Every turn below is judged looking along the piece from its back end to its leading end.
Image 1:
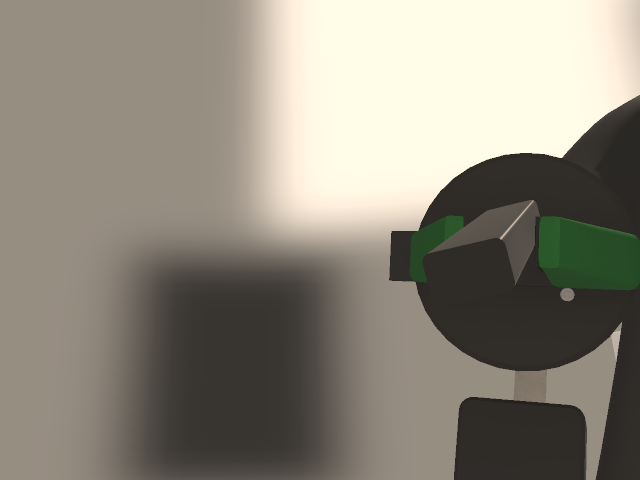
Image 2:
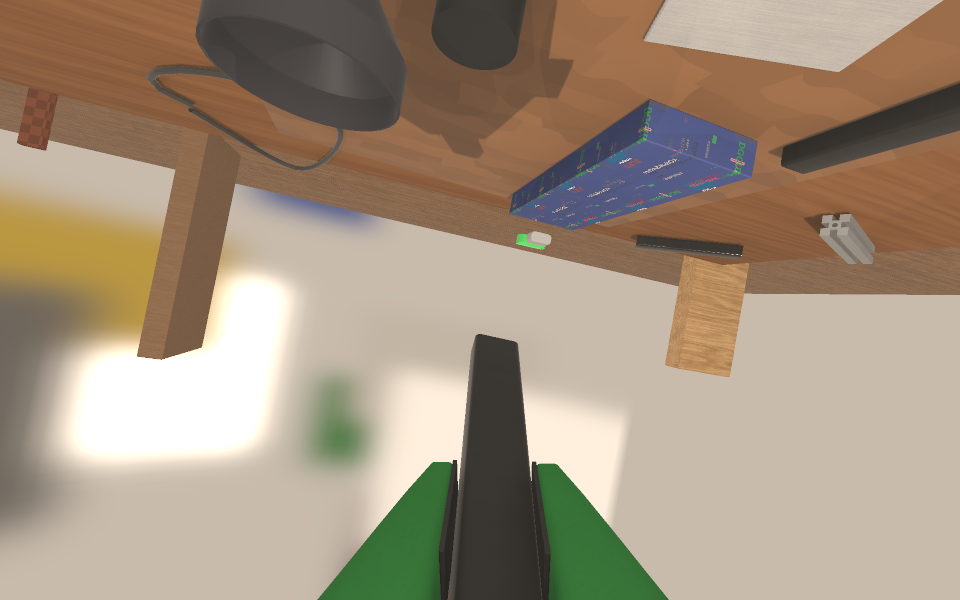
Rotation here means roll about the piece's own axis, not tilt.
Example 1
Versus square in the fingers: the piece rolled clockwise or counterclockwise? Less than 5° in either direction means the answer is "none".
clockwise
